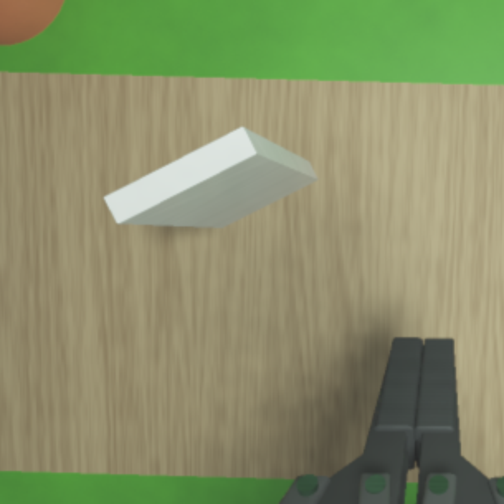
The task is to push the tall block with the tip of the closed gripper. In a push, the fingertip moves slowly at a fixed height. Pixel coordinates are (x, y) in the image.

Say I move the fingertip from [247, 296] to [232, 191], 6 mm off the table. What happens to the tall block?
It slides, and turns clockwise by about 35° (seen from above).

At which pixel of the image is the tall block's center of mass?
[230, 187]

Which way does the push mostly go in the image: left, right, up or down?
up
